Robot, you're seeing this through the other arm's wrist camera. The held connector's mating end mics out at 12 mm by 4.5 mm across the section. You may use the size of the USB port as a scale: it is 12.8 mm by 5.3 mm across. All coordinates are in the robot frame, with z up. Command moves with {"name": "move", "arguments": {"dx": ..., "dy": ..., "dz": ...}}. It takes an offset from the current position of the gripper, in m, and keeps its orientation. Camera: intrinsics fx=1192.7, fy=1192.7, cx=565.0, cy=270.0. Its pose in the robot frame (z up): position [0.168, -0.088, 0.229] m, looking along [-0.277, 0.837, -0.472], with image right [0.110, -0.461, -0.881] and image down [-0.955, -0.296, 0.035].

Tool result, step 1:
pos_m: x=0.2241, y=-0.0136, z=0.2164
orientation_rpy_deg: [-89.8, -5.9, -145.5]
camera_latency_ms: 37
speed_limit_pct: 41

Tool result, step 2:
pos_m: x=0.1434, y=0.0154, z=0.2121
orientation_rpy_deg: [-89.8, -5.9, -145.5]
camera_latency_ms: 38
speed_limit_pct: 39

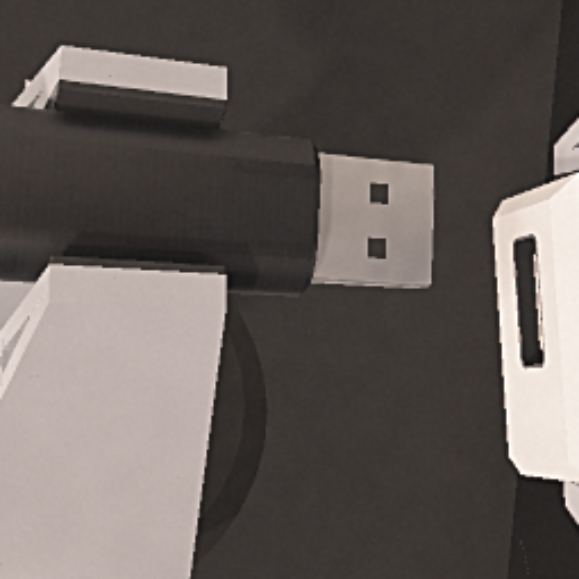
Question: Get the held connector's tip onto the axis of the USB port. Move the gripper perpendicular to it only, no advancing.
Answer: {"name": "move", "arguments": {"dx": -0.0066, "dy": -0.0049, "dz": 0.0001}}
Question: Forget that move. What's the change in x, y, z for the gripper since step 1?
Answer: x=-0.0807, y=0.0290, z=-0.0043
